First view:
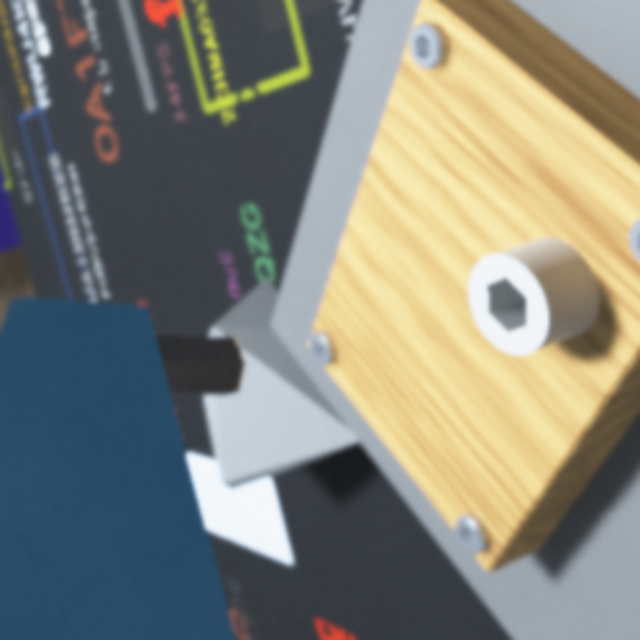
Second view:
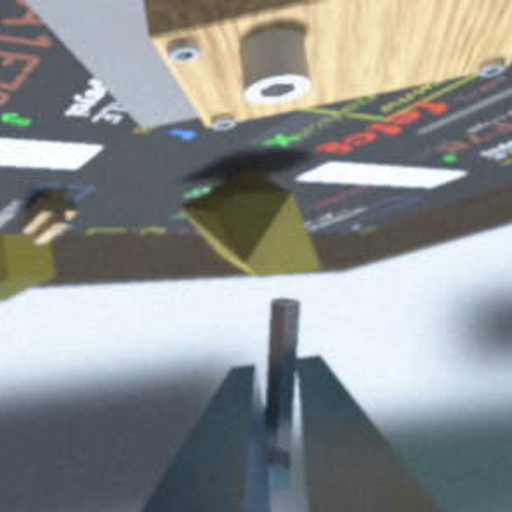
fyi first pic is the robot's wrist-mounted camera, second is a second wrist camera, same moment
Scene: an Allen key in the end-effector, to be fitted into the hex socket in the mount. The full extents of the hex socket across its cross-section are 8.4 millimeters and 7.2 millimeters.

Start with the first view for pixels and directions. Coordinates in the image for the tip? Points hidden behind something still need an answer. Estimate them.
(232, 366)

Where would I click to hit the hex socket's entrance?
(506, 305)

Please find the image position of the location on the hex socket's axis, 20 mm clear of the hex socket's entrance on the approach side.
(388, 347)

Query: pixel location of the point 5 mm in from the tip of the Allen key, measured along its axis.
(195, 366)

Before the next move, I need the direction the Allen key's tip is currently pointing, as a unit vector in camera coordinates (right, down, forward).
[0.94, 0.03, 0.34]

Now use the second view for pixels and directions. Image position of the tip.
(285, 300)

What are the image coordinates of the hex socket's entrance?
(277, 90)

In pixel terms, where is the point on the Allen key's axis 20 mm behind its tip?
(280, 388)

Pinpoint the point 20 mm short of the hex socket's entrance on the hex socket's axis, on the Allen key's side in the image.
(291, 185)

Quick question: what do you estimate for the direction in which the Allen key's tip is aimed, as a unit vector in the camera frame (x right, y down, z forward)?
[0.04, -0.95, -0.31]

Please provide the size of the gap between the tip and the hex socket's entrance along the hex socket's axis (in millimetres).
43 mm

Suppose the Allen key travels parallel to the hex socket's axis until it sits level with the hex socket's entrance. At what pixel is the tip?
(256, 98)

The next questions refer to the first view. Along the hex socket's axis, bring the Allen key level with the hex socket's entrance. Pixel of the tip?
(509, 270)

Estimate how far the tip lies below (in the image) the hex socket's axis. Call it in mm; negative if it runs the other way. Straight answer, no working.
-4

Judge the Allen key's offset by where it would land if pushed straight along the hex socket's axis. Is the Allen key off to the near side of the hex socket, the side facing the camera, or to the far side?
near

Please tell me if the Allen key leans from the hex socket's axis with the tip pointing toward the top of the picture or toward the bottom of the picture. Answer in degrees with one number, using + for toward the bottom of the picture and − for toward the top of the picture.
18

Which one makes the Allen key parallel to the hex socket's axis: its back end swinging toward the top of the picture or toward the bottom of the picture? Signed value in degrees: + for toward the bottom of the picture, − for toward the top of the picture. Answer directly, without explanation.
18
